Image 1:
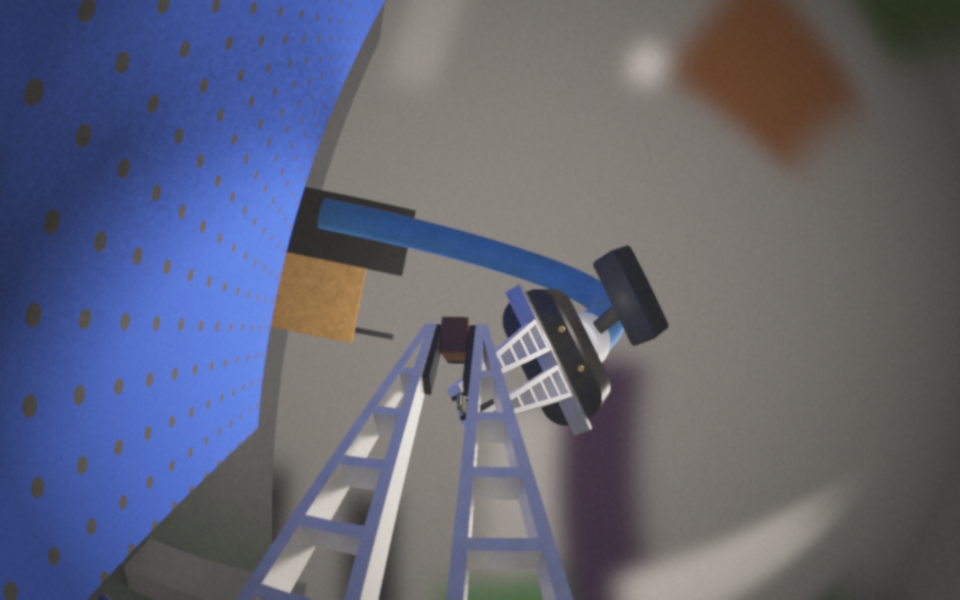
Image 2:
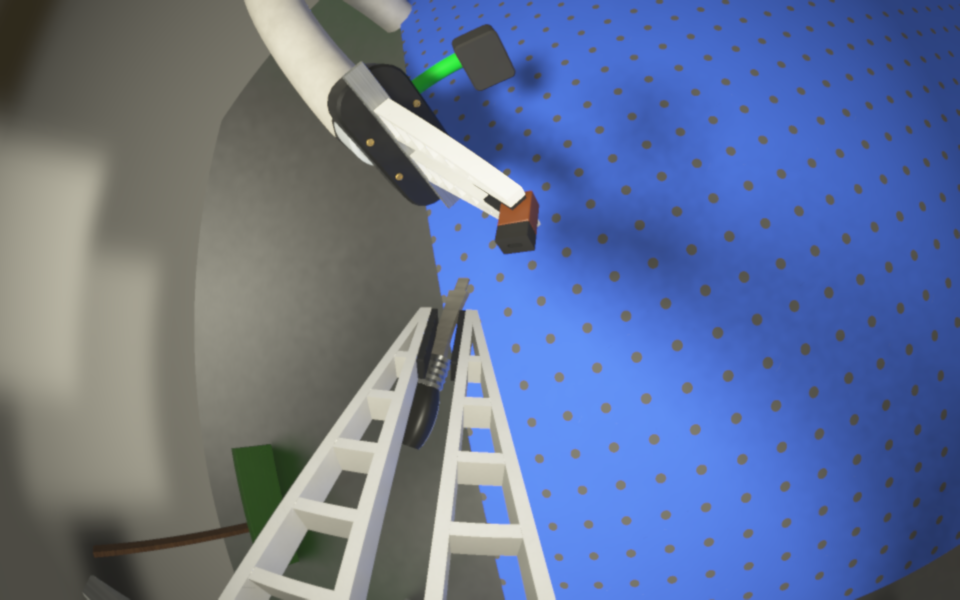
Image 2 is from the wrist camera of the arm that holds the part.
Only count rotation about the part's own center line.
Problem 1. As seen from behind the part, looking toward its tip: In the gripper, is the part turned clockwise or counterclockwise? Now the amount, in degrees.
26 degrees counterclockwise
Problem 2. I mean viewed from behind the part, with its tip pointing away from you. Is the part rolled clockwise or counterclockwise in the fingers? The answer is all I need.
counterclockwise
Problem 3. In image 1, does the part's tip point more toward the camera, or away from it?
toward
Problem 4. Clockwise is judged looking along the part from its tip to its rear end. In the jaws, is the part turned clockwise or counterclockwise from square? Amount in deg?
26 degrees clockwise
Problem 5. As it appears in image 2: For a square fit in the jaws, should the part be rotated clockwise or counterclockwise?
clockwise
